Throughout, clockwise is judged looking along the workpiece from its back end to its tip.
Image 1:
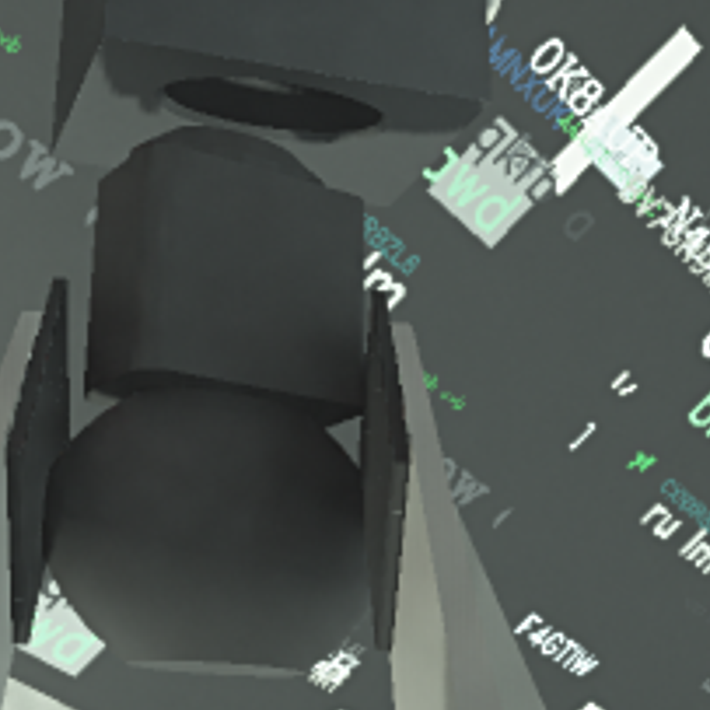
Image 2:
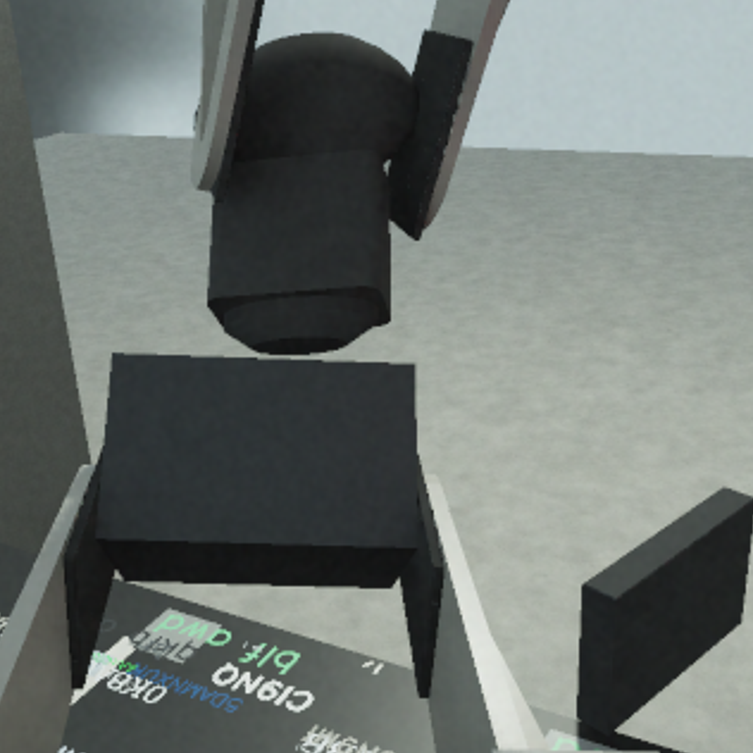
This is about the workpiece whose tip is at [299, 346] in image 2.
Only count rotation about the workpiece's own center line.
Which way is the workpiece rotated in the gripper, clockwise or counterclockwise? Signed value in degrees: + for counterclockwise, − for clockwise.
-30

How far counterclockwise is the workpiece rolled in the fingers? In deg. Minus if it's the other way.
-30
